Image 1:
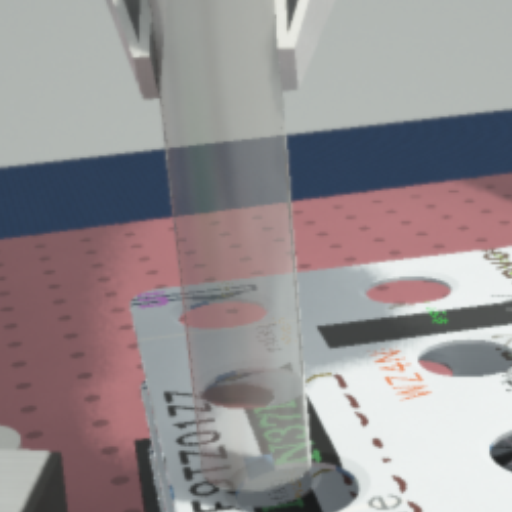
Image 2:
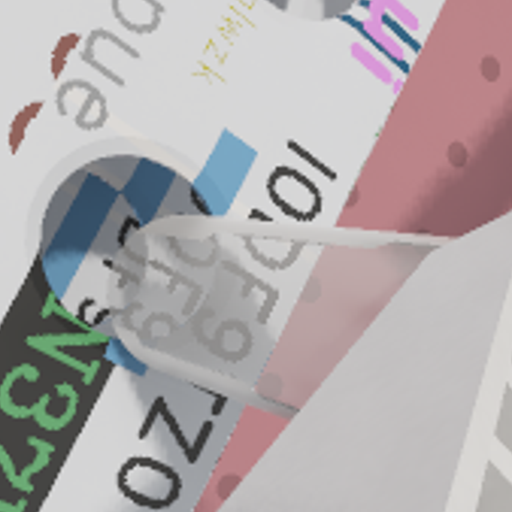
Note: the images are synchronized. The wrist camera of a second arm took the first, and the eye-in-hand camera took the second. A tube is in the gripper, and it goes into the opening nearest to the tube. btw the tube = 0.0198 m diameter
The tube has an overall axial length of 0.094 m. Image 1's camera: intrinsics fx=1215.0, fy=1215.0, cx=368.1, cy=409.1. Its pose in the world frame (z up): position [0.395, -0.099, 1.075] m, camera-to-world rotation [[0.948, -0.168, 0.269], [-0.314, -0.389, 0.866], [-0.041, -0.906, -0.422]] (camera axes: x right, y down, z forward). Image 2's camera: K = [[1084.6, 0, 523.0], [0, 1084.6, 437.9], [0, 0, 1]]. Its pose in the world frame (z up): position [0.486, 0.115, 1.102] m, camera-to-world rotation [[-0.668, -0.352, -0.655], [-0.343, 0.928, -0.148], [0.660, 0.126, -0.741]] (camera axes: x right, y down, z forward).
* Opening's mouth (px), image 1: x=297, y=485
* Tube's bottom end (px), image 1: x=257, y=471
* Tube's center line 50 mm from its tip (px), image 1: x=230, y=195
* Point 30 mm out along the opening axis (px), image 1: x=285, y=330
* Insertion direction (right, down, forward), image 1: [0.04, 0.91, 0.42]
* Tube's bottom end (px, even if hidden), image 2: x=184, y=295
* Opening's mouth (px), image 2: x=138, y=248
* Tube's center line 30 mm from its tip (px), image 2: x=298, y=321
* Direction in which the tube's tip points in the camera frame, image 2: [-0.63, -0.19, 0.76]
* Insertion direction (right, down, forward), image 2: [-0.66, -0.13, 0.74]
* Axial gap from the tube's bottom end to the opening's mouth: 3 mm
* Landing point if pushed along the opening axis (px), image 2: x=176, y=294
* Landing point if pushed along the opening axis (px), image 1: x=258, y=484

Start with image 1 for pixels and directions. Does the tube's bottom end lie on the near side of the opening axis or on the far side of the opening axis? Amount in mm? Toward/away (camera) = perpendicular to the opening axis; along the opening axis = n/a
Far side, 2 mm

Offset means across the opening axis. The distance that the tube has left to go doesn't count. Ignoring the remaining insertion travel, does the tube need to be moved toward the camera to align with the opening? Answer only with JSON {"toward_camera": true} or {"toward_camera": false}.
{"toward_camera": true}

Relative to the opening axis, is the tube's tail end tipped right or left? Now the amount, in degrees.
Left, 0.3°

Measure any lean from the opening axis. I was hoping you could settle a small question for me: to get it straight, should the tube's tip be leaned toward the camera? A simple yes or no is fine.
No

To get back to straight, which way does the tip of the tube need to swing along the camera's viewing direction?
Away from the camera

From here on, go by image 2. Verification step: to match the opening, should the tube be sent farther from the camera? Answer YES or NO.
NO

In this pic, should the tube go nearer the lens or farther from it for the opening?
Nearer
